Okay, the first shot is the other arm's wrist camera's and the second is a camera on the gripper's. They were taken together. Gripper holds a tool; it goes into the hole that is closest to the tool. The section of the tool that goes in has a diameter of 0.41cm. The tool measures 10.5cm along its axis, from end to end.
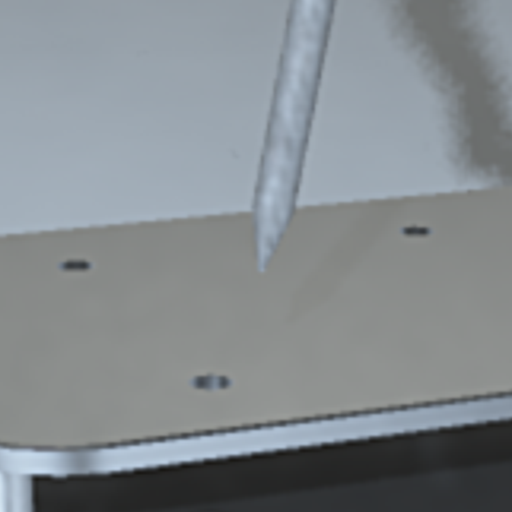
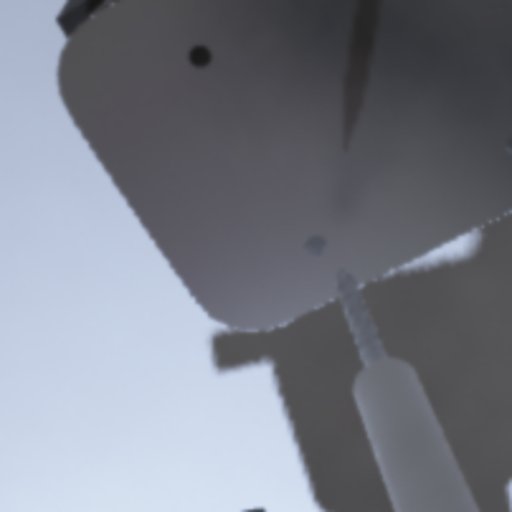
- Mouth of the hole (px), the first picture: (211, 382)
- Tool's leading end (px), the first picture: (261, 270)
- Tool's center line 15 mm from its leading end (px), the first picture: (290, 118)
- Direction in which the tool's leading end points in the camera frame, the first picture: [-0.15, 0.91, 0.39]
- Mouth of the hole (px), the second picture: (316, 245)
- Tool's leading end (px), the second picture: (340, 269)
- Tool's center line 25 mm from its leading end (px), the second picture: (364, 332)
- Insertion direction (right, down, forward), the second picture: [-0.14, -0.48, 0.87]
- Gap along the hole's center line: 11.5 mm
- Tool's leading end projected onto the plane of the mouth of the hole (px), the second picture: (339, 243)
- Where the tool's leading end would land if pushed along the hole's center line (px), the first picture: (259, 383)

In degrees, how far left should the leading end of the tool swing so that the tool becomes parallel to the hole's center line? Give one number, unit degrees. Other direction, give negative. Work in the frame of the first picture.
-9.4

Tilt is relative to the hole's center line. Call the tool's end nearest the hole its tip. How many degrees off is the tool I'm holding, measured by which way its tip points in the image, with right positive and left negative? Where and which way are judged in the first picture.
-9.4°

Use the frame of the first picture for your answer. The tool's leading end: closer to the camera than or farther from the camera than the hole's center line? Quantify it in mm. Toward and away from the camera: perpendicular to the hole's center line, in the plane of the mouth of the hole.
0.1 mm closer

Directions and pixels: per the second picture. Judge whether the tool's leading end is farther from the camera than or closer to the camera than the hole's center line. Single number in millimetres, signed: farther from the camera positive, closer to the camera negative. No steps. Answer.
-0.6
